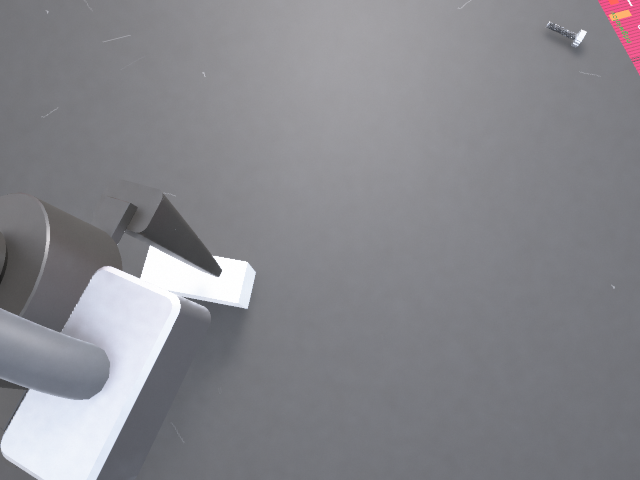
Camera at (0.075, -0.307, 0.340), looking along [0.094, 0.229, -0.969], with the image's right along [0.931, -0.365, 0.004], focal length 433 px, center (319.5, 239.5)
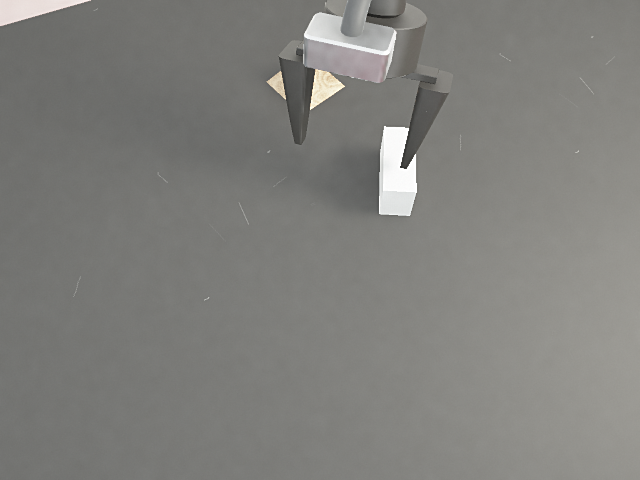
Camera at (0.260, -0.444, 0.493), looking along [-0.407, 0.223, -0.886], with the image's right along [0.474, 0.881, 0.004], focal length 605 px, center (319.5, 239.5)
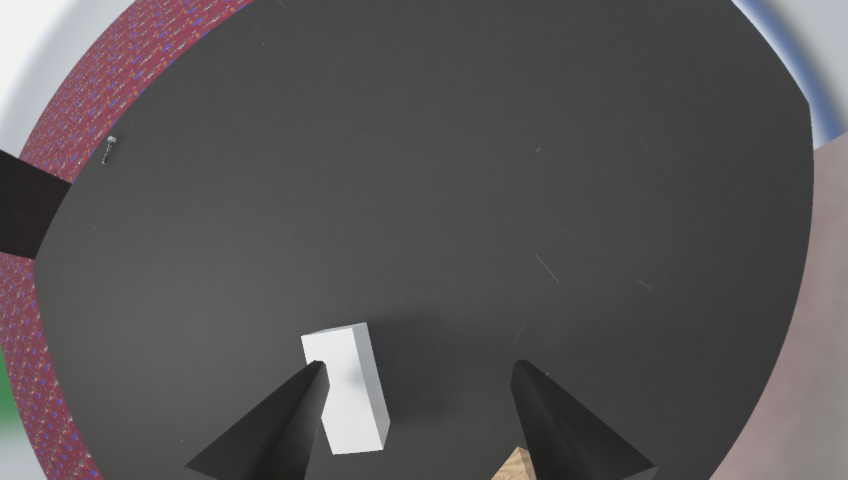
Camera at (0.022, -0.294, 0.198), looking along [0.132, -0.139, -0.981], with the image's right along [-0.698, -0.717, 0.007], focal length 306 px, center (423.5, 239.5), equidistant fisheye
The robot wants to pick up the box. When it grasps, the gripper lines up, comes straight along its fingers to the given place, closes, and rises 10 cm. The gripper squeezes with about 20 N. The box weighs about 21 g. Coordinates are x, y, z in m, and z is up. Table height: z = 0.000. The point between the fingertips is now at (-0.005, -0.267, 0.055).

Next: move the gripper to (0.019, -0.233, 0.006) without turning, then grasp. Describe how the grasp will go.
It's held firmly, and lifts cleanly.

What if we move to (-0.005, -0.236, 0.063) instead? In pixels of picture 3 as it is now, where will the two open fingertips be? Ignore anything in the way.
(282, 414) and (469, 424)

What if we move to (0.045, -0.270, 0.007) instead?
(302, 296) and (439, 298)

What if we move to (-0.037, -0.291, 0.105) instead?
(403, 435) and (642, 402)
